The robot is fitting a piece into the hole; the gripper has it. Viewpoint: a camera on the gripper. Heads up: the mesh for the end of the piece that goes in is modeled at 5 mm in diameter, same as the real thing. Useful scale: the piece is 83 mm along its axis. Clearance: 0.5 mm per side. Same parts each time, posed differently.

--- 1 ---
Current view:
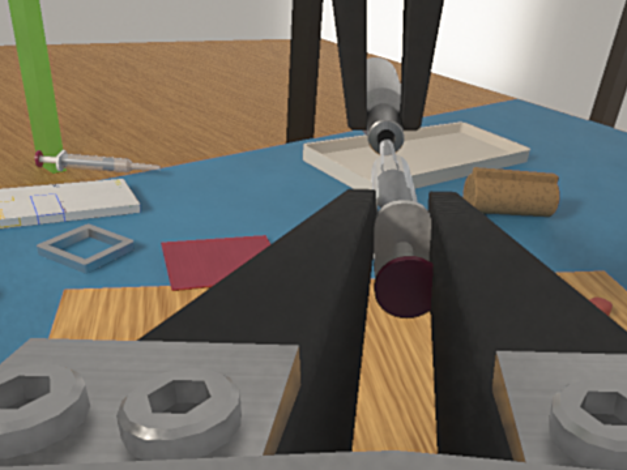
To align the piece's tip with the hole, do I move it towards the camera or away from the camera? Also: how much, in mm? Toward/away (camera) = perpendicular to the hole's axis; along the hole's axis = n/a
0.3 mm towards

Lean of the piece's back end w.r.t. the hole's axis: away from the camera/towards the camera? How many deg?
0°

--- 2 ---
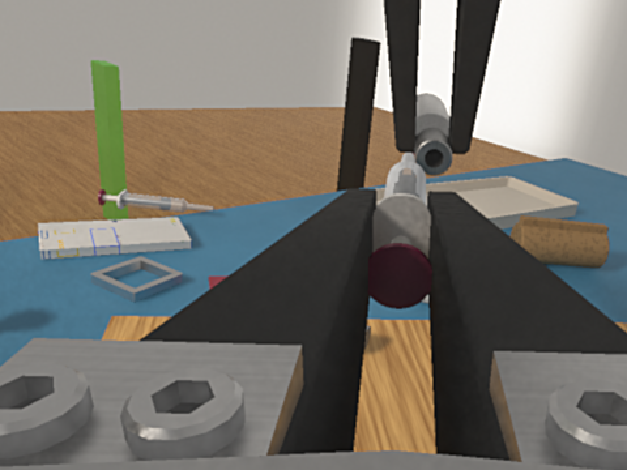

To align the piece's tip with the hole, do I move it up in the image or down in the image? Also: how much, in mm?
0.3 mm down

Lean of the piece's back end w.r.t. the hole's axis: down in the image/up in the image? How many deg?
2° down
